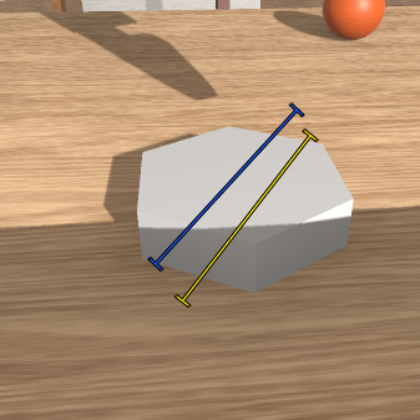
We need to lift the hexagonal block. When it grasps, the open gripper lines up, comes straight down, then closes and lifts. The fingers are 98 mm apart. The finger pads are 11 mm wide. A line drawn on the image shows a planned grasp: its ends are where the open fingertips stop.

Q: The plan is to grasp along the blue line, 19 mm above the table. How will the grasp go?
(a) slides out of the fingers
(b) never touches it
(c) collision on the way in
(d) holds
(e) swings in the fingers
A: b
